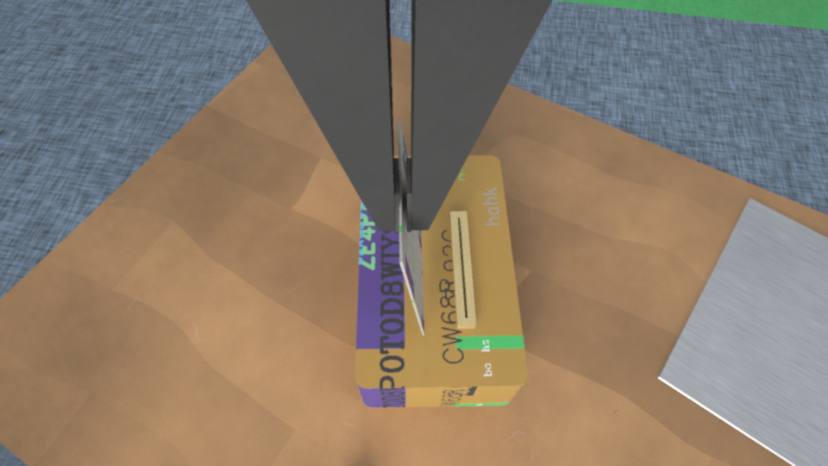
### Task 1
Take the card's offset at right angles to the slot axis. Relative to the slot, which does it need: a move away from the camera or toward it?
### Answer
away

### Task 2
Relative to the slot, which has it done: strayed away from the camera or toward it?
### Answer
toward

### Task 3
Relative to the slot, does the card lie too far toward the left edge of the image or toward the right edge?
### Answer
It lies too far toward the left edge.

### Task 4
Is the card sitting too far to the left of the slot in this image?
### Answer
Yes

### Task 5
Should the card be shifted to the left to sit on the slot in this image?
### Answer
No

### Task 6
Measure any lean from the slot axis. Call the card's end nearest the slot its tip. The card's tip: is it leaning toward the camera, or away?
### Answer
away

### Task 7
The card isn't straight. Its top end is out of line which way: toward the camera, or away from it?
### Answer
toward

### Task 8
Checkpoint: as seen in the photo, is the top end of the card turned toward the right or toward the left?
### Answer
left
